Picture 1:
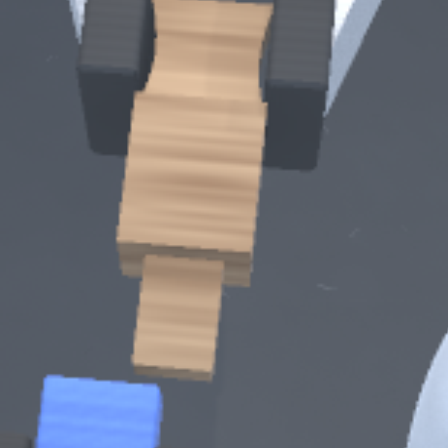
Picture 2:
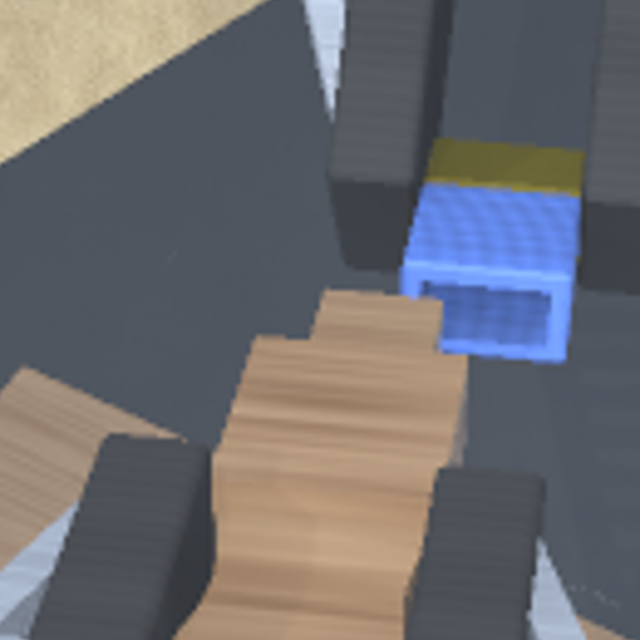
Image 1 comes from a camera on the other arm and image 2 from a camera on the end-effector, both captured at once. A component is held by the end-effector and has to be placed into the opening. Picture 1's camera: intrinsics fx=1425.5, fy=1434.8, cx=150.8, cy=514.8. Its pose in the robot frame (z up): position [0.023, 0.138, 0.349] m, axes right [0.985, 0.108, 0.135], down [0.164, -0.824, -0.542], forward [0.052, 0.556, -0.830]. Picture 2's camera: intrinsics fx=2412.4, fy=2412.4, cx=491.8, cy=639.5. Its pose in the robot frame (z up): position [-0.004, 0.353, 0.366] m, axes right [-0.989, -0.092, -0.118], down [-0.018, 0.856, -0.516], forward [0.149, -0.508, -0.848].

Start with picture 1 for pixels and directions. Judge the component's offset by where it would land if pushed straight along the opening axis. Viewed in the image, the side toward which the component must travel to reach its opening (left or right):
Left

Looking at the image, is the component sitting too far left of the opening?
No
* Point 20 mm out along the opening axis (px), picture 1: (124, 221)
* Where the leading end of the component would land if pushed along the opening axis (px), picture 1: (170, 393)
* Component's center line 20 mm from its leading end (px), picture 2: (347, 460)
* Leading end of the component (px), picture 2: (383, 314)
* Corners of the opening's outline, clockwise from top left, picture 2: (420, 280), (551, 292), (547, 347), (417, 336)
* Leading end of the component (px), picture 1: (172, 373)
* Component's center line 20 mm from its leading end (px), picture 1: (191, 207)
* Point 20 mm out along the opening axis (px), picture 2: (459, 449)
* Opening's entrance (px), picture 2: (484, 314)
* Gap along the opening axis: 0.24 cm
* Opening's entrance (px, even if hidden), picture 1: (104, 389)
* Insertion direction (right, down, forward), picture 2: [0.08, -0.58, 0.81]
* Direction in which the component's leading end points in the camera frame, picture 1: [-0.11, 0.97, -0.21]

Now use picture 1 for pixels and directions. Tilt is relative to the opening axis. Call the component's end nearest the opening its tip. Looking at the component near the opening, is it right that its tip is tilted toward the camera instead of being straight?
Yes

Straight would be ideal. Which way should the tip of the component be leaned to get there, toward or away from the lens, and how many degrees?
Away from the lens, 2°

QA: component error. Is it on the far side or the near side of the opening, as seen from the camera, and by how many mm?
Near side, 1.1 mm

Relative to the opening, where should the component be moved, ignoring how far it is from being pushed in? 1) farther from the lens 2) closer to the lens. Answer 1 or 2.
1
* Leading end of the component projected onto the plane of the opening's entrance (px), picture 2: (387, 299)
